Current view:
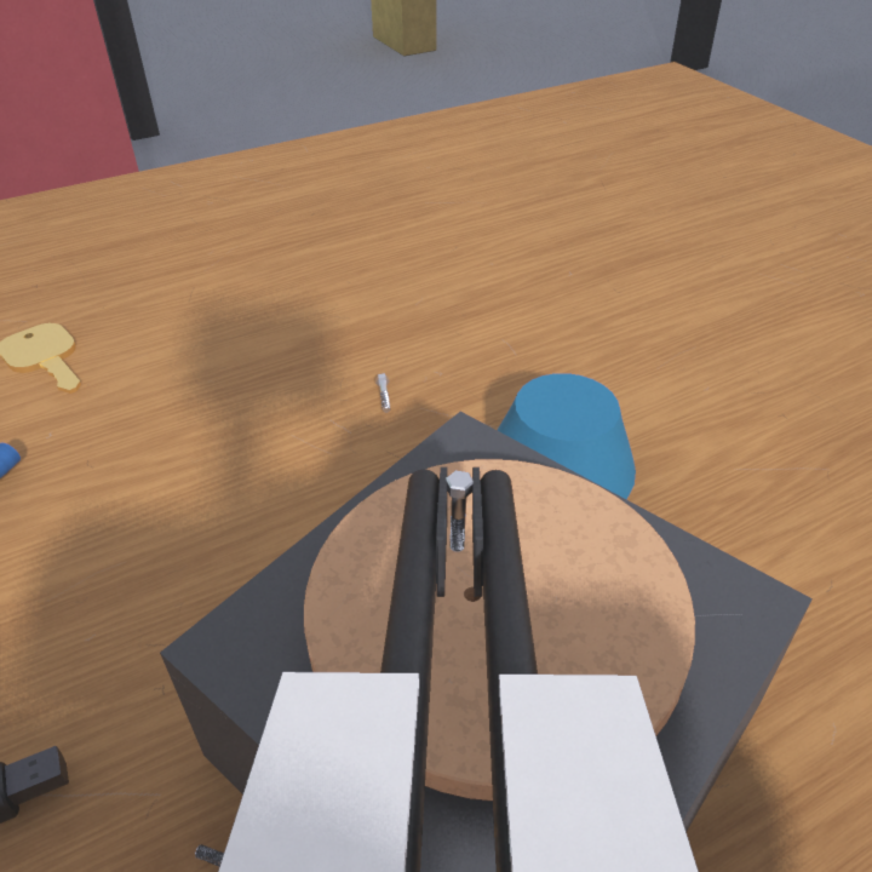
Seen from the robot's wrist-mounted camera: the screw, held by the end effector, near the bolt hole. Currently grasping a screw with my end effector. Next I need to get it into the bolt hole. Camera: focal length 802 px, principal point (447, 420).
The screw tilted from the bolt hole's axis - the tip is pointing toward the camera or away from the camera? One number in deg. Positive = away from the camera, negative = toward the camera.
0.1

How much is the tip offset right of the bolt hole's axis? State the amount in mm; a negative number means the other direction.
-3.4

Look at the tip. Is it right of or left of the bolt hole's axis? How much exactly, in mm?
left, 3.4 mm

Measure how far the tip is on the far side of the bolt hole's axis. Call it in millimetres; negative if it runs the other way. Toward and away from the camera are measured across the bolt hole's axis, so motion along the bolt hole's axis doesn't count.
1.5

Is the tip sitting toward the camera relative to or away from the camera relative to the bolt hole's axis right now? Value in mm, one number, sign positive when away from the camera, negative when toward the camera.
1.5

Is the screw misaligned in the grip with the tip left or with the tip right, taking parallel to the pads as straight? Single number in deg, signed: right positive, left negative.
-1.6

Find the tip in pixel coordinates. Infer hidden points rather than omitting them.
(457, 546)

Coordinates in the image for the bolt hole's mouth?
(472, 594)

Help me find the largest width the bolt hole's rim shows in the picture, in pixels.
18 px

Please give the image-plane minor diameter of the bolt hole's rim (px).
15 px

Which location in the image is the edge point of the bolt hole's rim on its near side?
(472, 601)

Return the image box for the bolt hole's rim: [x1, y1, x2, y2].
[463, 586, 481, 601]

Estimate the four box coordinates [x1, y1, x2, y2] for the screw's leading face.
[449, 540, 464, 552]

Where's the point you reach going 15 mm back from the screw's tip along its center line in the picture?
(459, 495)

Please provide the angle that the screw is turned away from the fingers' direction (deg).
69.1°

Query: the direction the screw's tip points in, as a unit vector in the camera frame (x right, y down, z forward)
[-0.02, 0.75, 0.66]

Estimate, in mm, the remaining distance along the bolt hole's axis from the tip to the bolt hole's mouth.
13.7 mm

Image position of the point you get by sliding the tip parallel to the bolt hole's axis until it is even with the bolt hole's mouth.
(456, 588)

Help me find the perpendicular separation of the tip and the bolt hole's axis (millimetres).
3.7 mm
